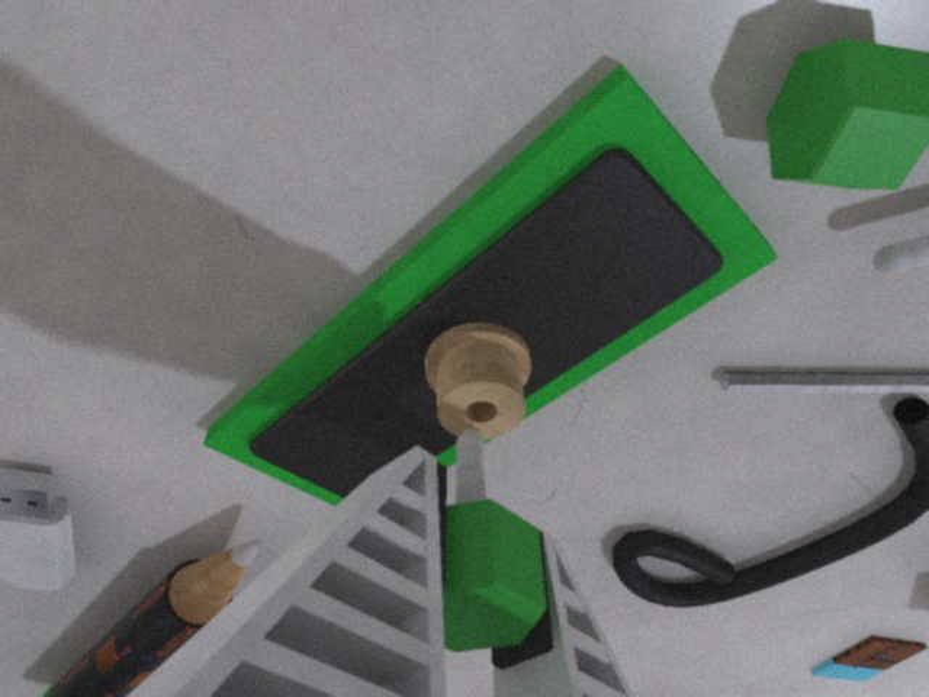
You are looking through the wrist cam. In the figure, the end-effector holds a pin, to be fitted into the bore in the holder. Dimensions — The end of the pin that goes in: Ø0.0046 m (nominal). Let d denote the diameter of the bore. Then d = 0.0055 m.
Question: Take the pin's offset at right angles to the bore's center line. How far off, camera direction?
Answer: 2 mm too far from the camera.

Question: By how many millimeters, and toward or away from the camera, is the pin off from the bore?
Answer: 2 mm away from the camera.

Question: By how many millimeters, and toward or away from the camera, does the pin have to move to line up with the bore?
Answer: 2 mm toward the camera.

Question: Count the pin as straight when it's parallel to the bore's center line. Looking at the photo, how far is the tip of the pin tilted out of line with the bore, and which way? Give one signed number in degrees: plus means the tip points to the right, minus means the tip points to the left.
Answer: 2°

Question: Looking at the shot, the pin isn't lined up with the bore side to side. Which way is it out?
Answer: Left

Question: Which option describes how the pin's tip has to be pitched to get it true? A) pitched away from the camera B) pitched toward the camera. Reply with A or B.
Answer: B

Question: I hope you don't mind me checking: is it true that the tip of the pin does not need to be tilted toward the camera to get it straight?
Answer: No
